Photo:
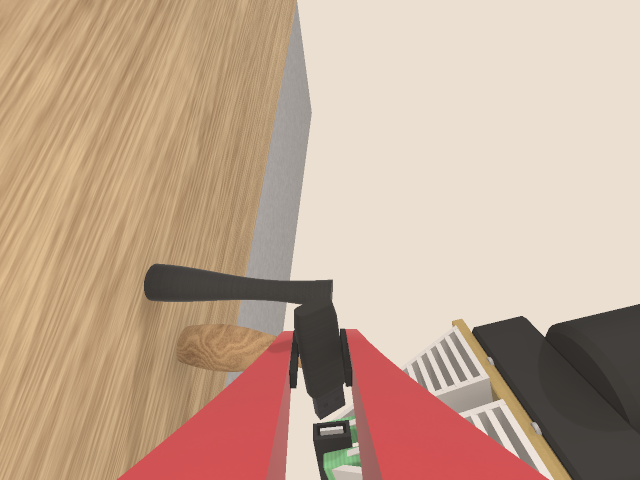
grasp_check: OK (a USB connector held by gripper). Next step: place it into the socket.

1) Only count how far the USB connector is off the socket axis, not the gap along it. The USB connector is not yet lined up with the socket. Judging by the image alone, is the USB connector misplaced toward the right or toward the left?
Toward the right
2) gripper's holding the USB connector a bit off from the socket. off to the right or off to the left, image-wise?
to the right
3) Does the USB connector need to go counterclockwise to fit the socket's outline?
No
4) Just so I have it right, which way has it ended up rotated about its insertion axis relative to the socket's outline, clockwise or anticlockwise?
Anticlockwise
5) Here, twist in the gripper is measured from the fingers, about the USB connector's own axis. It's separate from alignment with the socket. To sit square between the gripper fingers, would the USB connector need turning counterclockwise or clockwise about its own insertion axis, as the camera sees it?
Clockwise
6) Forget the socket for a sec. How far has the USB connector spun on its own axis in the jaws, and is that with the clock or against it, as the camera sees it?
29 degrees against the clock
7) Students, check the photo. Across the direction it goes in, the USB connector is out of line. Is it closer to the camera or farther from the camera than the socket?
Closer
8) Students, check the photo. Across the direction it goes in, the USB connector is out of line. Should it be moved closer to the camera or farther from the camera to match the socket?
Farther
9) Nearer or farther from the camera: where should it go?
farther
